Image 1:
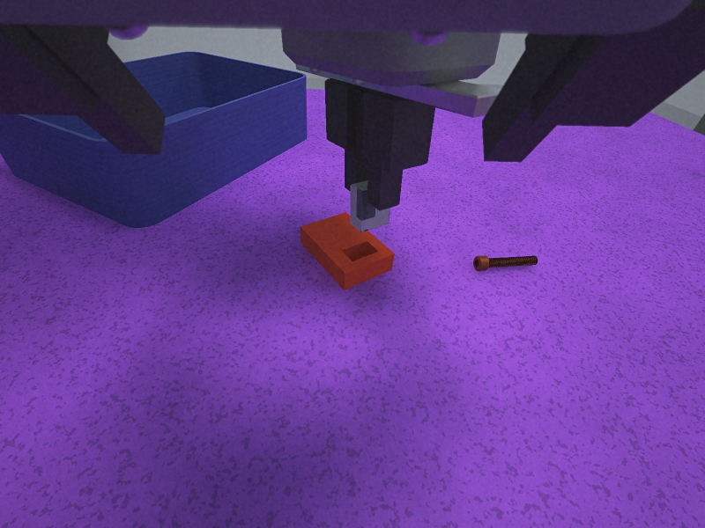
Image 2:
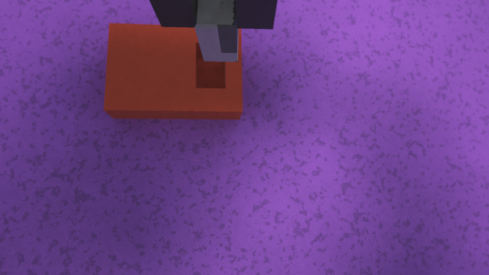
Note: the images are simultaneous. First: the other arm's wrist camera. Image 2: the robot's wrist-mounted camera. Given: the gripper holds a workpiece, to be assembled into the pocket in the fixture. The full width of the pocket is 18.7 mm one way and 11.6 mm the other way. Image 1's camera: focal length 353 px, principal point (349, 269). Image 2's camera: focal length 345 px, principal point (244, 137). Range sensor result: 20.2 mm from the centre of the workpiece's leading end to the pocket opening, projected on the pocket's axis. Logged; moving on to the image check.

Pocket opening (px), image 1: (360, 250)
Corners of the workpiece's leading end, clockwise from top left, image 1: (351, 224), (376, 217), (387, 224), (361, 232)
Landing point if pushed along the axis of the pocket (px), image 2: (220, 61)
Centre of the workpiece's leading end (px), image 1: (369, 224)
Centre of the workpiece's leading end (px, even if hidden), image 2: (222, 36)
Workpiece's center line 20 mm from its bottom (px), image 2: (217, 2)
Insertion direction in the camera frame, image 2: [-0.10, 0.19, 0.98]
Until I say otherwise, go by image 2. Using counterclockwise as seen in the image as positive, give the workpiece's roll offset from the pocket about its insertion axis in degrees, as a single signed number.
-2
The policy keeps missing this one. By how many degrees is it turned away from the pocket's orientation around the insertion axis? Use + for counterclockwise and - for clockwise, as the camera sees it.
-2°
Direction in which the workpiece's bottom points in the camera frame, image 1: [-0.01, 0.81, 0.59]
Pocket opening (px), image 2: (210, 65)
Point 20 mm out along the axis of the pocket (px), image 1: (362, 222)
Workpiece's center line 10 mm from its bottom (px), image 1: (370, 207)
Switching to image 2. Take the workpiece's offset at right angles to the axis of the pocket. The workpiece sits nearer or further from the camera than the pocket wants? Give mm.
Further, 1.9 mm.
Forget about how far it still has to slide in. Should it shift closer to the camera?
Yes
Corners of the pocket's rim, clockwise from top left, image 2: (195, 42), (225, 43), (225, 88), (195, 88)
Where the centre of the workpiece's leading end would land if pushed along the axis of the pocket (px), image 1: (366, 253)
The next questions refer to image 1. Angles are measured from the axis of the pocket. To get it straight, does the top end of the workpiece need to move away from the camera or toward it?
Toward
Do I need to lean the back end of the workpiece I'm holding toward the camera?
Yes.
